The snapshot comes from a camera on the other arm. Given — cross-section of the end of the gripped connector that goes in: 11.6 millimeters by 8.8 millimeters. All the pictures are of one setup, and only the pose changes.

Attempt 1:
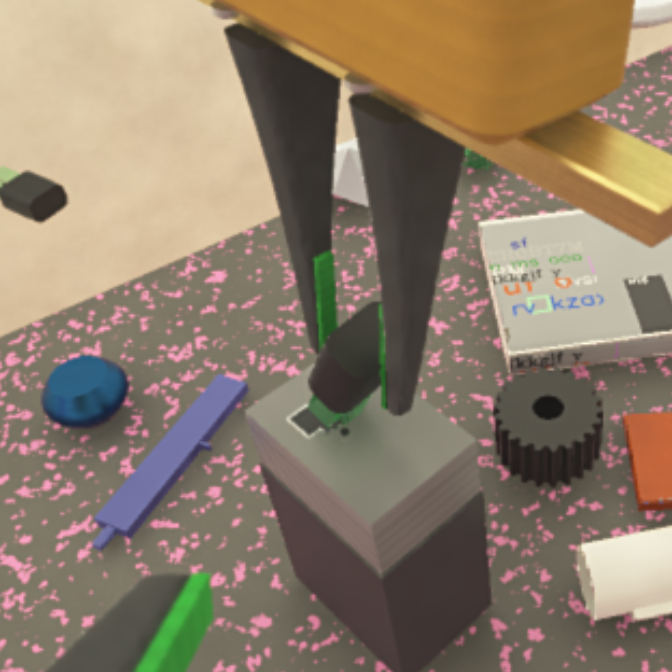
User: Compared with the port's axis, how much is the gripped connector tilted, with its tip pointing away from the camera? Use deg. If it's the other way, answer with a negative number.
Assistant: 24.1
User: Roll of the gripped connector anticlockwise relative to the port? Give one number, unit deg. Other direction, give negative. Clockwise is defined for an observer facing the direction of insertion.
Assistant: 5.5
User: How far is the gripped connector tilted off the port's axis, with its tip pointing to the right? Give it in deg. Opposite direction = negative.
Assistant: -14.8
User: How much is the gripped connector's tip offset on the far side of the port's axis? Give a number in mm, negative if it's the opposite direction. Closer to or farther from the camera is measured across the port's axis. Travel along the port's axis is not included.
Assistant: -1.4
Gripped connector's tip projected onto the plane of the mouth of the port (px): [338, 412]

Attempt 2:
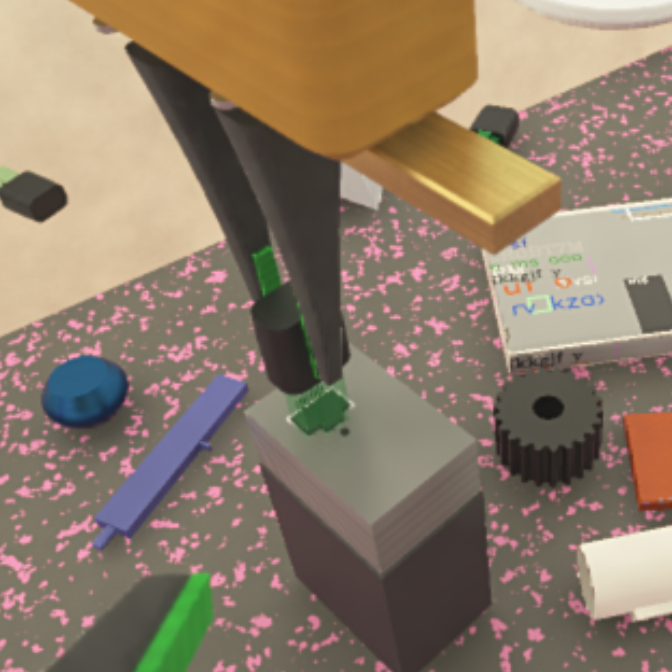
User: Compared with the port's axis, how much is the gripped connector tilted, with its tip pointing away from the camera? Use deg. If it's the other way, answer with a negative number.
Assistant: 0.0
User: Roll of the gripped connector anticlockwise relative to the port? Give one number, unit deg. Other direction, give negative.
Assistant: 0.0
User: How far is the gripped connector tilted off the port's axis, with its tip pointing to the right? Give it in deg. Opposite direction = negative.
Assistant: 0.0
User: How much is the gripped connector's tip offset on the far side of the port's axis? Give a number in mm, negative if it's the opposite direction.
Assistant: 0.0
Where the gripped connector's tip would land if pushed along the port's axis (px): [320, 412]

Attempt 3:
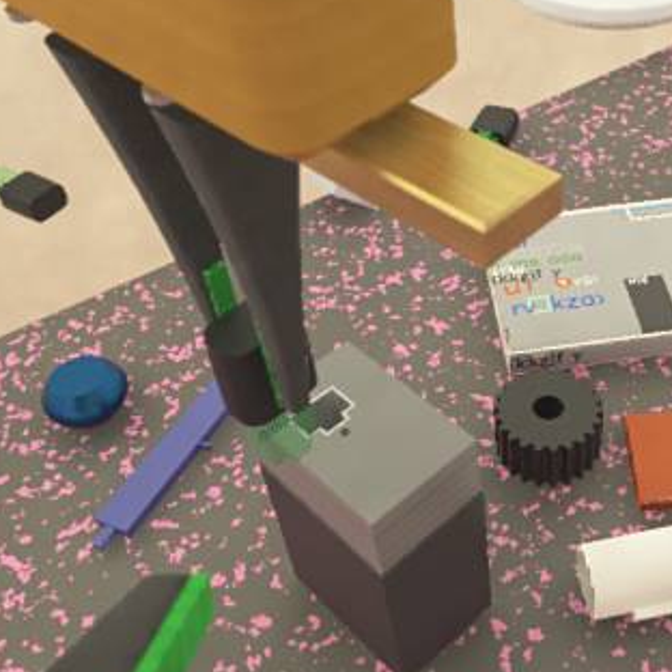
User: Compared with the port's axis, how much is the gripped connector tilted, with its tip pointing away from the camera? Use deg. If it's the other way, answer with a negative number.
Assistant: 0.0
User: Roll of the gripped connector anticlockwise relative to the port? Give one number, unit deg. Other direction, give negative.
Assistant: 2.8
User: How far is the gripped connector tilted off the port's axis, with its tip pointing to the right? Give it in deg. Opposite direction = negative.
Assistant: 0.0
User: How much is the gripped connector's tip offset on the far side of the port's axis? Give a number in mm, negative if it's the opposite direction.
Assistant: -16.4
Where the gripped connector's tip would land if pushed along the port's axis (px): [297, 477]

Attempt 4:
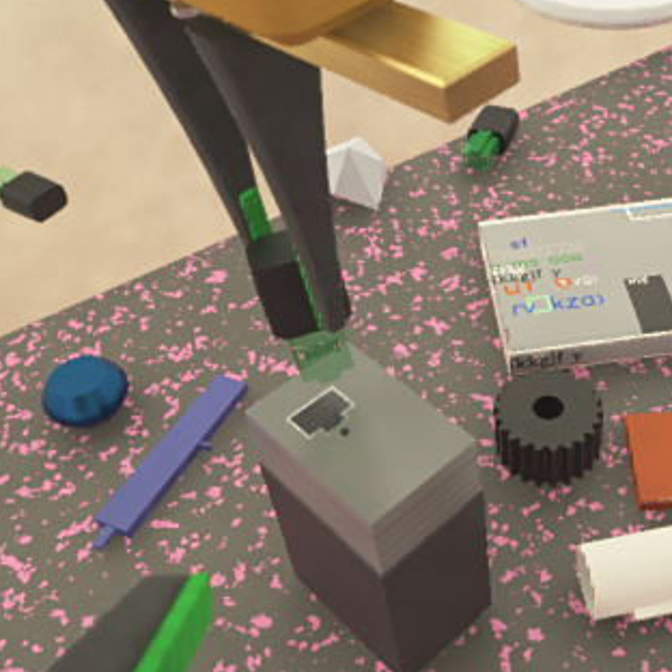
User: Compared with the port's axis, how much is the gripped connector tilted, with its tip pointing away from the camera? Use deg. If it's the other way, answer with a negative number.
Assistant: -3.0
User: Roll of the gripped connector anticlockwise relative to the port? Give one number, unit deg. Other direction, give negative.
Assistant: -27.6
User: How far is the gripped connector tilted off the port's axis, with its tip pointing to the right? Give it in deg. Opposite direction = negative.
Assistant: 3.7
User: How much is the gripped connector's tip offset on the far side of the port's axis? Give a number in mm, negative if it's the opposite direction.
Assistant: 4.4
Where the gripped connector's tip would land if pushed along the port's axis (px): [333, 394]

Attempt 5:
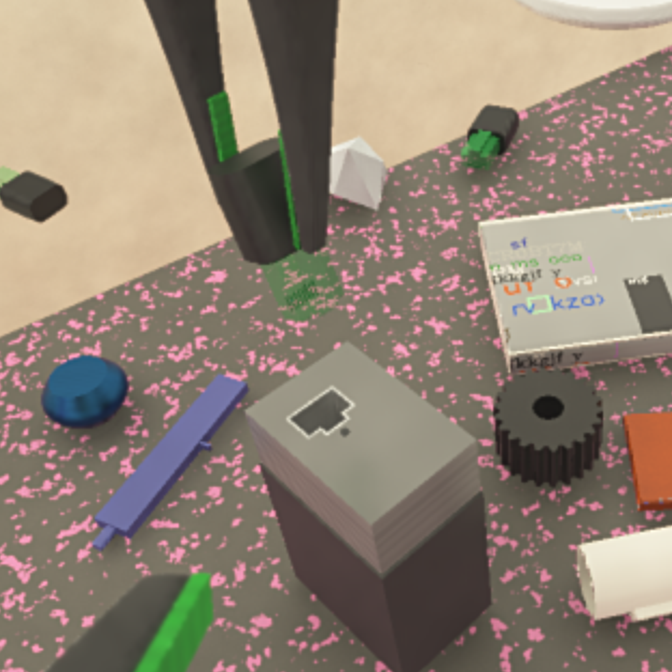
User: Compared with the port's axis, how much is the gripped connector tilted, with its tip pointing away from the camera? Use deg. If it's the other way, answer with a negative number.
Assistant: -18.5
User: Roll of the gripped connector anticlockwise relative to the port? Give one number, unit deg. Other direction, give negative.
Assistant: 3.0
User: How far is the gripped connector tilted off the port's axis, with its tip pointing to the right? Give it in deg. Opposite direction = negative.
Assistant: 9.3
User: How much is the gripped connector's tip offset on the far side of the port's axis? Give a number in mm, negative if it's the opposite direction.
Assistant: 2.4
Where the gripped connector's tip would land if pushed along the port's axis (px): [335, 400]

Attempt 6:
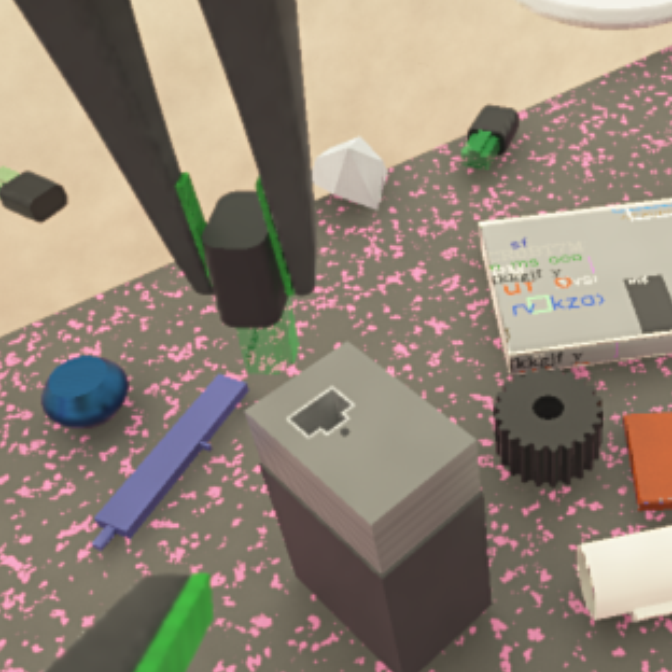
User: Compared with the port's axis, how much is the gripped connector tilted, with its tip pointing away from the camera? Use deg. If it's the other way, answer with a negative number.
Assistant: -0.2
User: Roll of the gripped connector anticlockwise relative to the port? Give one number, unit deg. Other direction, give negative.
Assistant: 40.8
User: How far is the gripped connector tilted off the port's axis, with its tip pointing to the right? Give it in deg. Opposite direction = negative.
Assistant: -2.5
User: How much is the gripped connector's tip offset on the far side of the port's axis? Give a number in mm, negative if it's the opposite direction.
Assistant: -4.9
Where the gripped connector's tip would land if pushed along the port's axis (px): [293, 436]
